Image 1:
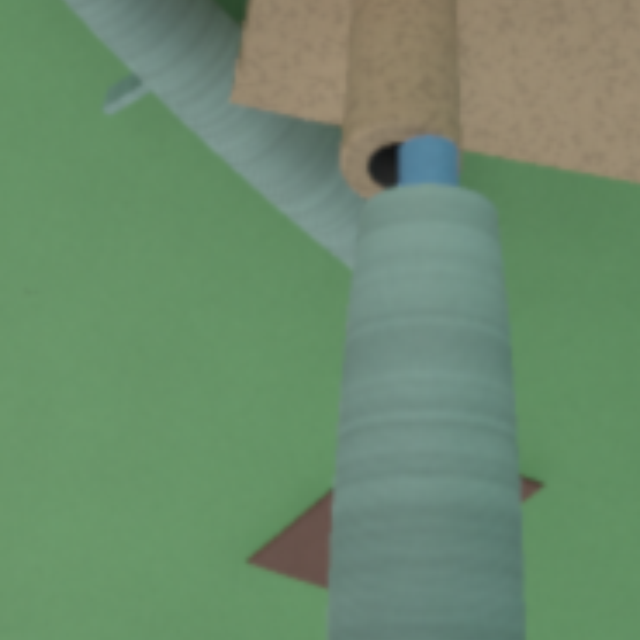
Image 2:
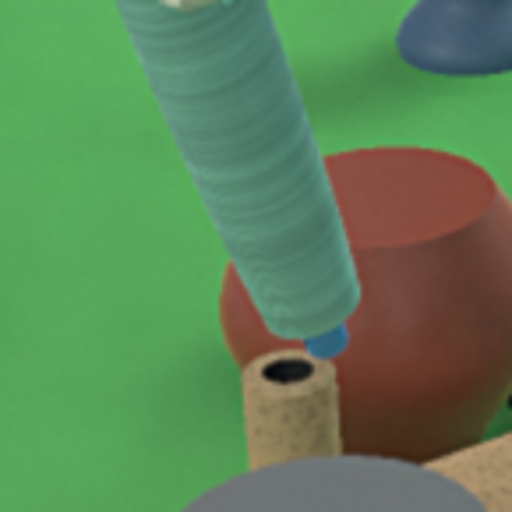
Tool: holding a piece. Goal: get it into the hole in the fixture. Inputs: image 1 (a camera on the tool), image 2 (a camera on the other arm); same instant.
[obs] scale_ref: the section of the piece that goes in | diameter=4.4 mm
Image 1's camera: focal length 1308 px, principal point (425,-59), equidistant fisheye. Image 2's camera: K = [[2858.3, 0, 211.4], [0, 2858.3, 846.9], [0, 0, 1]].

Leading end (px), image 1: (428,149)
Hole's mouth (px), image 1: (401,167)
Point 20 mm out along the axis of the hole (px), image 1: (397,372)
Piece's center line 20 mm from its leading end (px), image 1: (427,408)
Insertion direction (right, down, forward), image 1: [0.00, -0.55, 0.84]
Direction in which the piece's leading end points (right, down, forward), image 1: [0.01, -0.79, 0.62]
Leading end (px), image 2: (328,344)
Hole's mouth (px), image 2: (287,370)
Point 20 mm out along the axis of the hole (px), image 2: (273,184)
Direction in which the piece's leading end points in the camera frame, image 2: [0.32, 0.60, 0.74]
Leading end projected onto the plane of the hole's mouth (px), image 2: (329,362)
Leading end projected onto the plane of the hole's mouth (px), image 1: (428,131)
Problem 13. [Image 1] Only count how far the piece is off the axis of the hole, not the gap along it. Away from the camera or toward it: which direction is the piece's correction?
Away from the camera.
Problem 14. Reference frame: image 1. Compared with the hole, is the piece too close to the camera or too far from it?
Too close
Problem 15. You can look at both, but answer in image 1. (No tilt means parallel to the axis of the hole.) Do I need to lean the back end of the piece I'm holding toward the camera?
Yes.
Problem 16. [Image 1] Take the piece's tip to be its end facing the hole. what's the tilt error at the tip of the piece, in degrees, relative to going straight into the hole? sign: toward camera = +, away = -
+19°
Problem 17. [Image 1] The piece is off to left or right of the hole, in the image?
Right
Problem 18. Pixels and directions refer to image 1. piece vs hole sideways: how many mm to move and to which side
2 mm, left
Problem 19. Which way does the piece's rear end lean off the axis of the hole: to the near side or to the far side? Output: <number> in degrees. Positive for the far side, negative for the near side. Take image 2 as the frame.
-13
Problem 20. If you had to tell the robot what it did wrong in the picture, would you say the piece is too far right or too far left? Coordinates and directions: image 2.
I'd say it's too far right.
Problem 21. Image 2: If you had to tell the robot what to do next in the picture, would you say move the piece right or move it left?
I'd say move it left.
